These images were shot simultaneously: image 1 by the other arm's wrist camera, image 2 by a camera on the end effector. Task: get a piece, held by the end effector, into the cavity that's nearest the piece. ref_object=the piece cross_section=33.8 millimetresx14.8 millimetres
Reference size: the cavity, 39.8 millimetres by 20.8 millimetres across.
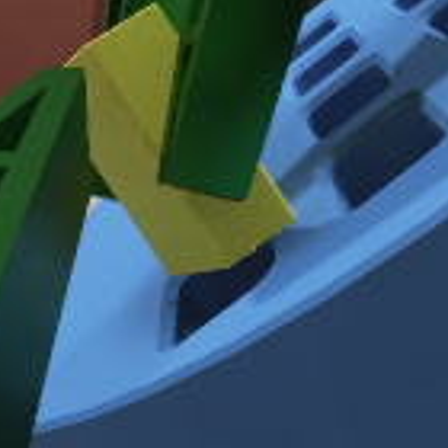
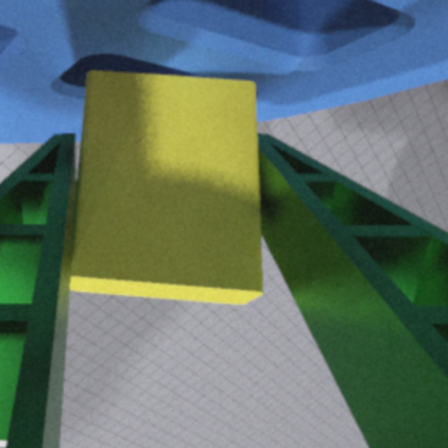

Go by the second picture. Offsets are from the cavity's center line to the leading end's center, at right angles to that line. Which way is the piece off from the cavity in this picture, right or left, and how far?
Right, 3 mm
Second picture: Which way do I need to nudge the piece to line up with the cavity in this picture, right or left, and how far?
Left, 3 mm
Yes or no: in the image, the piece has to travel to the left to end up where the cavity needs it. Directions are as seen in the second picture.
Yes
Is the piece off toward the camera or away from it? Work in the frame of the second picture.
toward
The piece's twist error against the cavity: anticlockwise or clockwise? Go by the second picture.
The twist error is anticlockwise.
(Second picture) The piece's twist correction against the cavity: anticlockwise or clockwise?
The twist correction is clockwise.
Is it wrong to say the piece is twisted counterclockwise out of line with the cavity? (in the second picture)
No
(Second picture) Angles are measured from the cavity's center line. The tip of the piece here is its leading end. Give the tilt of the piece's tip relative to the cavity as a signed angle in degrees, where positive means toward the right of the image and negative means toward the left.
+2°
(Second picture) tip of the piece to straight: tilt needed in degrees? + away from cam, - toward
-8°
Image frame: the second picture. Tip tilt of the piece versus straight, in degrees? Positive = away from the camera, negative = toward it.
+8°
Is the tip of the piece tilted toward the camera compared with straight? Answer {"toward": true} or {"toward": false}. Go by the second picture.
{"toward": false}
